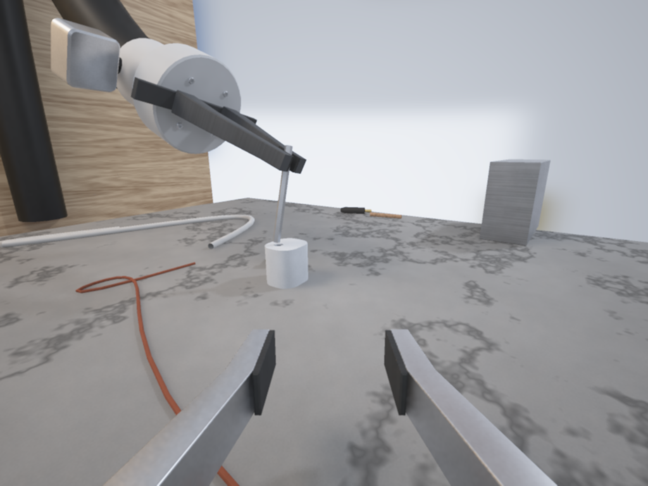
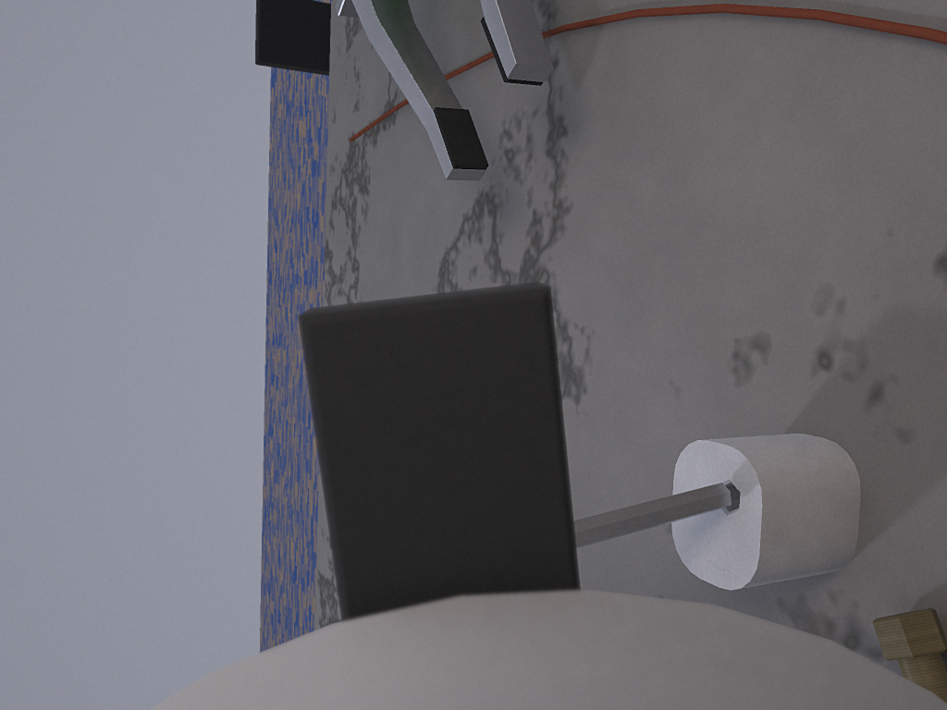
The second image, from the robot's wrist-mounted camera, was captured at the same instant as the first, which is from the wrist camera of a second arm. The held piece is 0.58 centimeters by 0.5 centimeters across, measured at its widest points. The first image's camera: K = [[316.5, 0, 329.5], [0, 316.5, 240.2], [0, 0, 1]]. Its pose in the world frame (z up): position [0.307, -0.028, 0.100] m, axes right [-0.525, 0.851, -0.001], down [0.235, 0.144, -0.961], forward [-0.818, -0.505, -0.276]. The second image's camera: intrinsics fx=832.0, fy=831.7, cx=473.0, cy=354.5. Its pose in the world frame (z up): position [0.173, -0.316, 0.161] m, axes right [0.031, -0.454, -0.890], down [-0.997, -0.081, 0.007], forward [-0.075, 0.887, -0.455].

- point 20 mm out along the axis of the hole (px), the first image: (277, 219)
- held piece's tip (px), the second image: (724, 495)
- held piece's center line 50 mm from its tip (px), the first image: (284, 176)
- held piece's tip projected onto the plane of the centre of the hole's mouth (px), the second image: (732, 494)
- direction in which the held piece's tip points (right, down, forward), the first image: [-0.16, 0.97, 0.19]
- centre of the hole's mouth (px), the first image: (278, 244)
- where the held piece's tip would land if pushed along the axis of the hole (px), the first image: (276, 244)
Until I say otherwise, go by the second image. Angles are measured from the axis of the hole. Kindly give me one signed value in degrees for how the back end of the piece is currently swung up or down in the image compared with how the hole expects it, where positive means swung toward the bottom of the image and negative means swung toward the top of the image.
+7°
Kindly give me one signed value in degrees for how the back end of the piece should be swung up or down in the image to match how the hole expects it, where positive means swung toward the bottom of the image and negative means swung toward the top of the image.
-7°
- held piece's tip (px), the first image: (276, 242)
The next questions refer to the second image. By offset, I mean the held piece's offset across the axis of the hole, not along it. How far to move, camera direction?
1.5 mm away from the camera.
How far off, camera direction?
1.5 mm too close to the camera.
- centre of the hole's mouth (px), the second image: (728, 497)
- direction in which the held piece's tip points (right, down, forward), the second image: [0.92, -0.16, 0.35]
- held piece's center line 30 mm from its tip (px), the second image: (603, 527)
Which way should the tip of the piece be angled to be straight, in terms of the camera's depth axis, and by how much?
Away from the camera, 8°
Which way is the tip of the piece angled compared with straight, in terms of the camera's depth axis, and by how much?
Toward the camera, 8°
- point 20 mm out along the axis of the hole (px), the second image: (655, 505)
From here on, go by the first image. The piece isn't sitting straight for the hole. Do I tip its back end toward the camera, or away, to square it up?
Toward
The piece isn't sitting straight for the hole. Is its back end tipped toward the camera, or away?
Away
